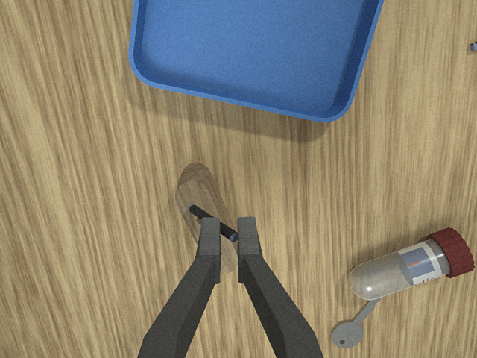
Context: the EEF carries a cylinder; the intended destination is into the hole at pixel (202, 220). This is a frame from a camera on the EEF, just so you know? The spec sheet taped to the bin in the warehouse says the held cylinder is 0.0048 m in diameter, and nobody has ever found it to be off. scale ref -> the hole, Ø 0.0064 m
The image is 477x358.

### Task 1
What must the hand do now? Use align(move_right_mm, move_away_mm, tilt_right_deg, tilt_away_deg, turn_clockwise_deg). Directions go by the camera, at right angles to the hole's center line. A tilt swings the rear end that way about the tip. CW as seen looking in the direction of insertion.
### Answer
align(6.6, 9.7, -29, 9, 0)
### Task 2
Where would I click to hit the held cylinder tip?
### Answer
x=191, y=207
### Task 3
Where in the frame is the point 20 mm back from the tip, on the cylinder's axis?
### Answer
x=209, y=220
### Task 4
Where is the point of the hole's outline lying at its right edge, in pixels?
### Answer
x=207, y=220
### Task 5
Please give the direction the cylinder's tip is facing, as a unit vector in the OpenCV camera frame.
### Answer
[-0.54, -0.23, 0.81]
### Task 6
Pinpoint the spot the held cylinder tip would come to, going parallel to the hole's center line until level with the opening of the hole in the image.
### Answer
x=192, y=202
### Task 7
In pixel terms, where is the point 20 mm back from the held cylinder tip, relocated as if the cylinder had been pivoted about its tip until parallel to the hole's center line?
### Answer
x=188, y=225
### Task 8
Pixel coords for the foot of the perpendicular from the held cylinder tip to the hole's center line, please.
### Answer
x=201, y=225
